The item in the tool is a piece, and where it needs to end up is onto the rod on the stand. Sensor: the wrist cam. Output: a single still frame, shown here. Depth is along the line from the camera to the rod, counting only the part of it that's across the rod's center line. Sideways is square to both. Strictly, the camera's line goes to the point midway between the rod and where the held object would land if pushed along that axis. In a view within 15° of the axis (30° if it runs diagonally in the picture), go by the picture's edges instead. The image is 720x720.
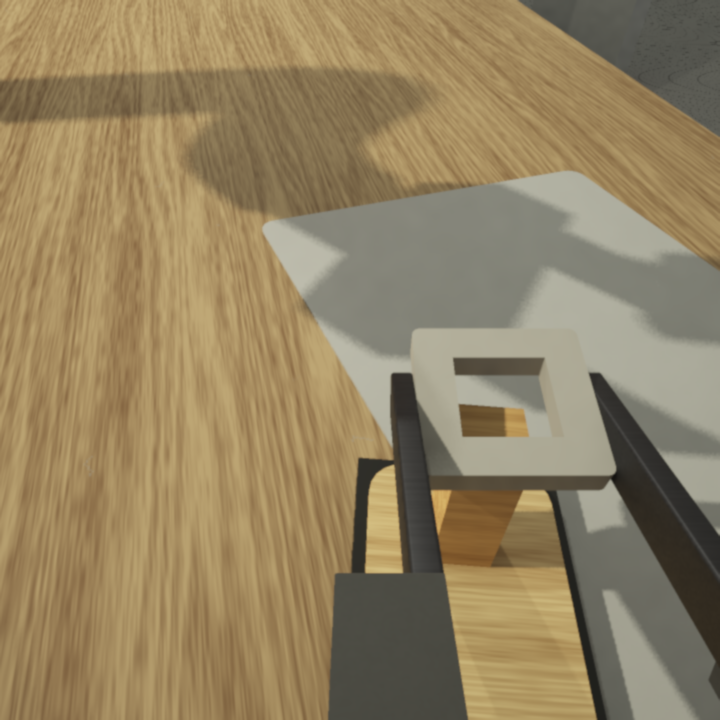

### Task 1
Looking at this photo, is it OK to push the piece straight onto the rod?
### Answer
Not yet. Swing the piece's back end 9° away from the camera, pivoting on its leading end. Twist it 3° clockwise, as seen from its back end. Then slide it straight on.

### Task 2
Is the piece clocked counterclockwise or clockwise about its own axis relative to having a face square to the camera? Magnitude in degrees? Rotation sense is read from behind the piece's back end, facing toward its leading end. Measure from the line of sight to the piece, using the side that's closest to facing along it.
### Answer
22° counterclockwise

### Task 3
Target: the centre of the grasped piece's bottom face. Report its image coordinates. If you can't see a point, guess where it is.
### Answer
[500, 412]

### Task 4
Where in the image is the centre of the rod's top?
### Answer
[493, 432]

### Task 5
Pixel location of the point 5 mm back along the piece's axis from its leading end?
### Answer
[504, 400]

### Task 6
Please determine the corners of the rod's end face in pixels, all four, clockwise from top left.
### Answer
[455, 403], [523, 408], [534, 464], [460, 458]

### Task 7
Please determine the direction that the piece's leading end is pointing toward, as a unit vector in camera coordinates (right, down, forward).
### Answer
[0.00, 0.63, 0.78]

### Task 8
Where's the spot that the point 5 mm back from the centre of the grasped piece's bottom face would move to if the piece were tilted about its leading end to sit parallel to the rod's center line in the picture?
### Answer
[504, 398]

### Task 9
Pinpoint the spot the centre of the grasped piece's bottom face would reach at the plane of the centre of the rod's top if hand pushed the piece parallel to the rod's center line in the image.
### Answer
[494, 428]

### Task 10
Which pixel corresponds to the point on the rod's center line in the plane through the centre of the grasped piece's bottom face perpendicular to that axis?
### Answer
[498, 417]
